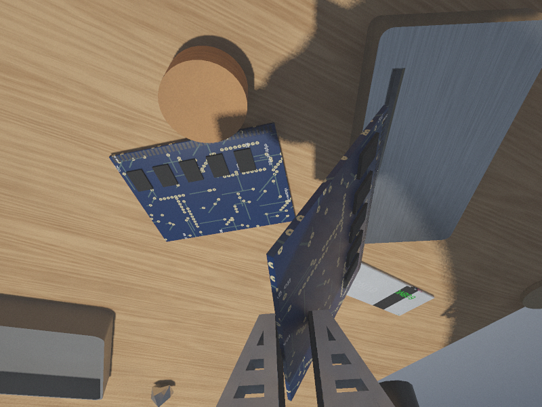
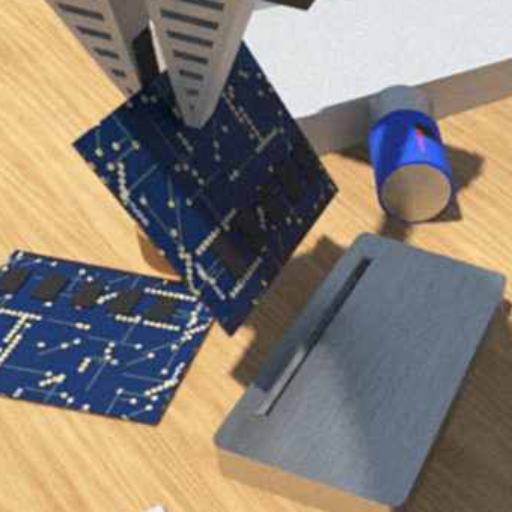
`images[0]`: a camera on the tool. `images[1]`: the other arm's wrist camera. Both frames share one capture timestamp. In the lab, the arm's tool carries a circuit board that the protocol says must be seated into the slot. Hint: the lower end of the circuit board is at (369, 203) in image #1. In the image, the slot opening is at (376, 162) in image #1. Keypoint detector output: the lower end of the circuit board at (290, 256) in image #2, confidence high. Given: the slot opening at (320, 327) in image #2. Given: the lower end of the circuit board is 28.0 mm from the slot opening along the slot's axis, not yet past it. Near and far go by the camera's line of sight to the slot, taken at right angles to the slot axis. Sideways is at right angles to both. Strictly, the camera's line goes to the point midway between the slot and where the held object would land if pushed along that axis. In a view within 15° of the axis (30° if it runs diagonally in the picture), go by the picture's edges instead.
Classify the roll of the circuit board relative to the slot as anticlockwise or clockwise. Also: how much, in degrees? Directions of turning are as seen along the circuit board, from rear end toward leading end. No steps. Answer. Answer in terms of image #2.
3° anticlockwise
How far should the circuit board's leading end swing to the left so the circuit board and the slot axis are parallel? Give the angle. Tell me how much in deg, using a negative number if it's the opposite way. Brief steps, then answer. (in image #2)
Leading end at (290, 256)
50 mm back along its center line: (195, 123)
If it were straight, that would be at (282, 122)
The difference has a component of 90.2 px to the left
At about 3.58 px/mm, that's 90.2 / 3.58 = 25.2 mm
Its rear end leans asin(25.2 / 50) = 30° that way, so its leading end points to the right
Answer: 30
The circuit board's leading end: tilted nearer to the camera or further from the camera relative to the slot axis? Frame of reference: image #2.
nearer
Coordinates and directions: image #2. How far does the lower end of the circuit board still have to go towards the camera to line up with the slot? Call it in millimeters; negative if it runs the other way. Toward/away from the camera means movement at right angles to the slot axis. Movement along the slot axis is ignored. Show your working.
Image #2: leading end at (290, 256), slot at (320, 327)
Image #1: leading end at (369, 203), slot at (376, 162)
Let g be the gap along the axis, d the offset away from image #2's camera, and s the offset to the right in image #2
s ≈ -8.8 mm
In image #2 it looks 23.8 mm out along the axis: 0.7 g + 0.71 d + 0.02 s = 23.8
In image #1 it looks 13.6 mm out along the axis: 0.66 g - 0.75 d + 0.01 s = 13.6
Solving: g = 27.9 mm, d = 6.3 mm
Answer: 6.3
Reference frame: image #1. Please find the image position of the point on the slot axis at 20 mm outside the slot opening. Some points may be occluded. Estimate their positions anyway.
(389, 191)
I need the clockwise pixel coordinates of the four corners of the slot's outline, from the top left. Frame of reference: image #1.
(393, 70), (403, 70), (364, 224), (358, 224)
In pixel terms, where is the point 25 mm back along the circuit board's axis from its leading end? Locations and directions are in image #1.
(344, 247)
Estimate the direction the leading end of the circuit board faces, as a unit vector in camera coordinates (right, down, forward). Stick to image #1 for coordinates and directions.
[0.54, -0.60, 0.59]
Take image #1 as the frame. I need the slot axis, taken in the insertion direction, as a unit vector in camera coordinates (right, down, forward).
[-0.03, -0.69, 0.72]
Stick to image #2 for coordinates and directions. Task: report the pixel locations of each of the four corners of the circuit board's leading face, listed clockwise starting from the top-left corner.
(334, 194), (337, 193), (236, 332), (232, 333)
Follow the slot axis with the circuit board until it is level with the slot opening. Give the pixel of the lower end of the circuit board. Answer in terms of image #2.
(294, 316)
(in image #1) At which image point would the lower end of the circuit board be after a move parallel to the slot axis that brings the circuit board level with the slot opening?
(353, 161)
